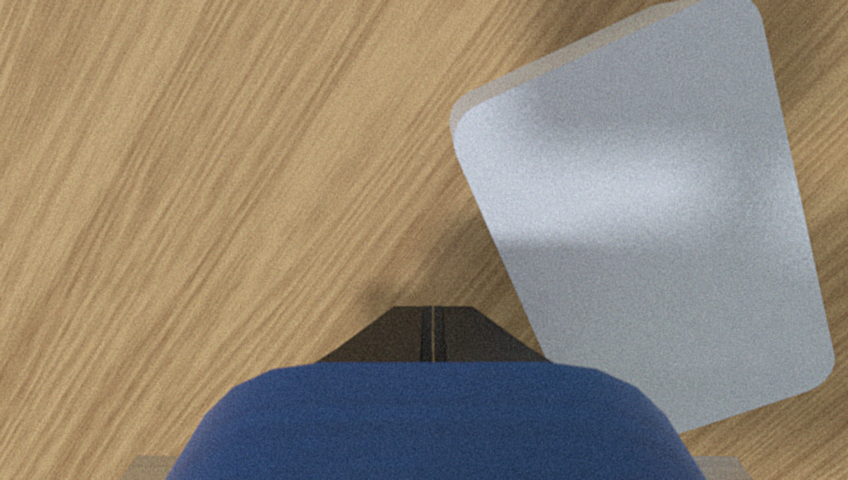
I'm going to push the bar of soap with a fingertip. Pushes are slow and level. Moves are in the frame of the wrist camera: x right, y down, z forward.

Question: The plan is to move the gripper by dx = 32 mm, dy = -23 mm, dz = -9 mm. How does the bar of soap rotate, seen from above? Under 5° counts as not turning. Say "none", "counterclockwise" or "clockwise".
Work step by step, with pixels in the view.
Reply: The push goes from [433, 330] to [581, 233].
In the view, it goes mostly right.
The center of mass is at [634, 239]. Projected to the push's height, it's at [643, 248].
The push's line passes above the center of mass.
Pushing right, above the center of mass, turns it clockwise.
Answer: clockwise

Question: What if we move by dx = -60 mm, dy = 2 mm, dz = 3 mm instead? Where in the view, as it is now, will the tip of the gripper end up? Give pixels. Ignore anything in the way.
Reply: [183, 339]

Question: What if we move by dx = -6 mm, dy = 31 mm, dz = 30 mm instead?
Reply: [411, 418]

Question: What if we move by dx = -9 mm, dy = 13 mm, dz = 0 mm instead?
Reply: [396, 386]
